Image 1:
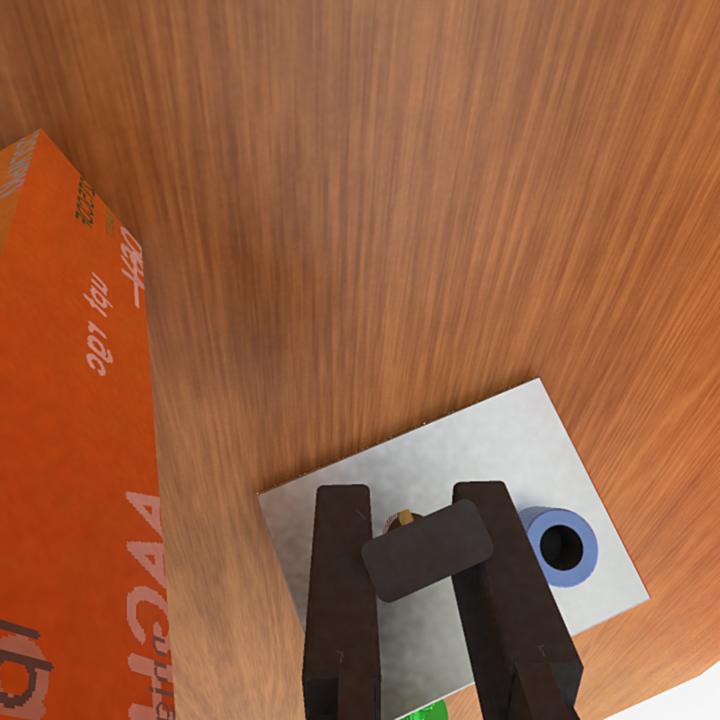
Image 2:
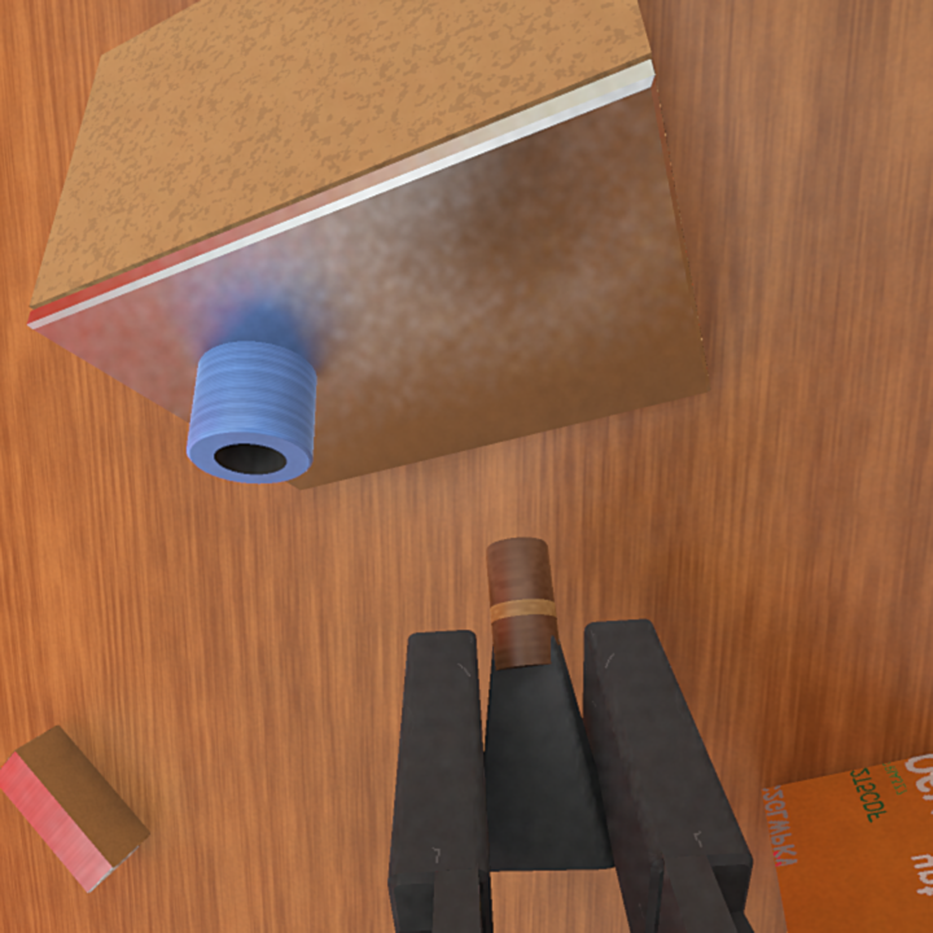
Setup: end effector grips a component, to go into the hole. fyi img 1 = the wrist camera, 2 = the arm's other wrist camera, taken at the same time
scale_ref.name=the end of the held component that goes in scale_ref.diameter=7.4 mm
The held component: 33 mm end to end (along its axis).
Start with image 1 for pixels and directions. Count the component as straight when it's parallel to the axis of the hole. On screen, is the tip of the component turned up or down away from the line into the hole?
down
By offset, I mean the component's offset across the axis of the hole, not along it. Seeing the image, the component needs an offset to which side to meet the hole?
The right
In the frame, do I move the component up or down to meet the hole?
down
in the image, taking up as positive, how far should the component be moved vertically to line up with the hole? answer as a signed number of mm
-3.4 mm
